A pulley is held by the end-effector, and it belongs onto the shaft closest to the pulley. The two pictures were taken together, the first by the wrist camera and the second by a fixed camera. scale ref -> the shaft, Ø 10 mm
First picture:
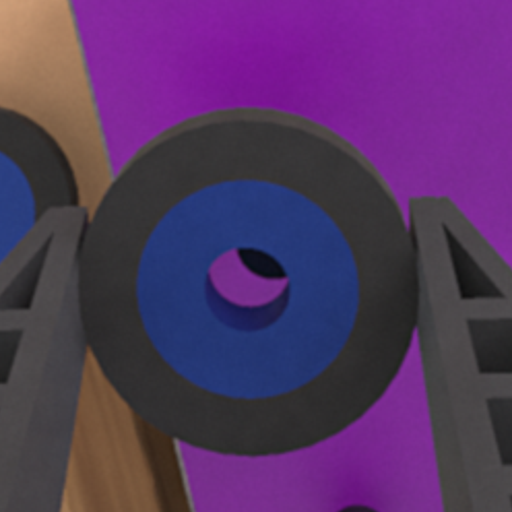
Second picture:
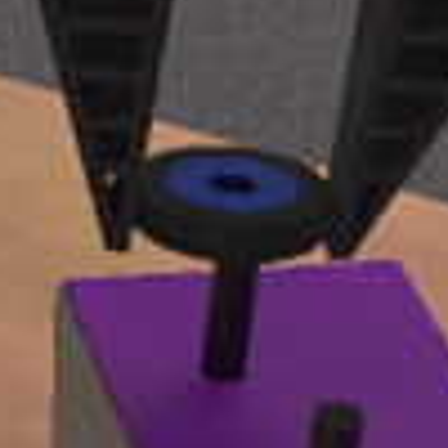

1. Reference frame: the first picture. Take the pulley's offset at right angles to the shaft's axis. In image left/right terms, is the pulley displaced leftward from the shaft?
Yes
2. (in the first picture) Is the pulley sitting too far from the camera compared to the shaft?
Yes
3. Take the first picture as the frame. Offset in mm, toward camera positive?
-1.8 mm
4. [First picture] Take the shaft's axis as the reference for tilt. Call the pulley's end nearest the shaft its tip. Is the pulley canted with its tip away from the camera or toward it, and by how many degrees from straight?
Tip away from the camera, 7°
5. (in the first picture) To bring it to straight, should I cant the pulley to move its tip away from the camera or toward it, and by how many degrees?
Tip toward the camera, 7°
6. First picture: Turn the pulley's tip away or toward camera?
toward
